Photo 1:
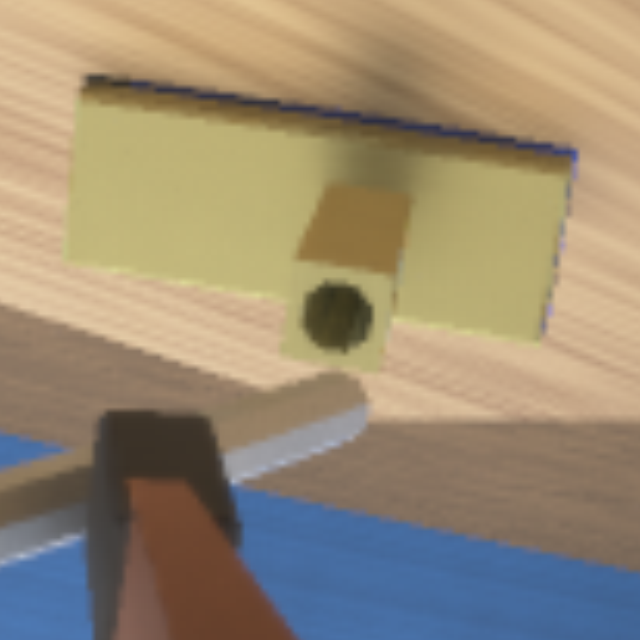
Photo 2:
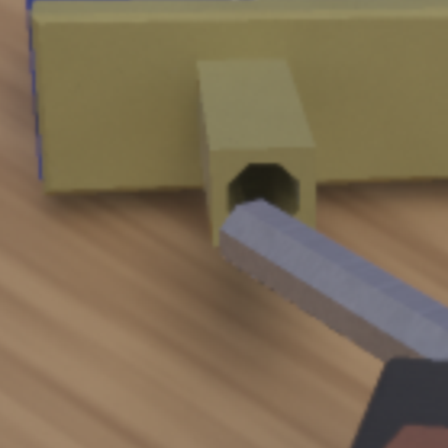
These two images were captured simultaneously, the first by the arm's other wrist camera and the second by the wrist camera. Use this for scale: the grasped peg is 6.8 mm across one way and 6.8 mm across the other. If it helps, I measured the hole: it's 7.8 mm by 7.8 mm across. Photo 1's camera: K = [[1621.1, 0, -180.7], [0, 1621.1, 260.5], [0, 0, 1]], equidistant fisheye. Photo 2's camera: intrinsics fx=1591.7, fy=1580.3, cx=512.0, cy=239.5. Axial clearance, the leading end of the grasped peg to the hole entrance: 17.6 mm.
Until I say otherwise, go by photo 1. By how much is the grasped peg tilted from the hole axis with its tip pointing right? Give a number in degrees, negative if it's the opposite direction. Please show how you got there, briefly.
Tip at (341, 404)
30 mm back along its center line: (145, 471)
If it were straight, that would be at (302, 536)
The difference has a component of 172.2 px left
At about 11.9 px/mm, that's 172.2 / 11.9 = 14.5 mm
Its tail end leans asin(14.5 / 30) = 29° that way, so its tip points right
=> +29
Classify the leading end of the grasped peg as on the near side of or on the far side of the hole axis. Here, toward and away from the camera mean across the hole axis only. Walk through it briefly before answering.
Photo 1: tip at (341, 404), hole at (336, 317)
Photo 2: tip at (248, 233), hole at (263, 197)
Let g be the gap along the axis, d the offset away from photo 1's camera, and s the offset to the right in photo 1
s ≈ 3.2 mm
In photo 1 it looks 8.0 mm out along the axis: 0.33 g + 0.94 d - 0.03 s = 8.0
In photo 2 it looks 3.1 mm out along the axis: 0.35 g - 0.89 d - 0.29 s = 3.1
Solving: g = 17.7 mm, d = 2.4 mm
=> far side
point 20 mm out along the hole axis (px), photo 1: (315, 381)
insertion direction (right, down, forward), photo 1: [0.40, -0.28, 0.88]
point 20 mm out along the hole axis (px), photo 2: (280, 267)
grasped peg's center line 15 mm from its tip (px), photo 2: (338, 288)
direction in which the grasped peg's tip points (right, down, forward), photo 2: [-0.66, -0.34, 0.67]
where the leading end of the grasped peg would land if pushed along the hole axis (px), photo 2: (236, 173)
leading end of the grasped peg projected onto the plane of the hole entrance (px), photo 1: (358, 346)
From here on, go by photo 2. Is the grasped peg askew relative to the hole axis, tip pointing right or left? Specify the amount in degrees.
28° left
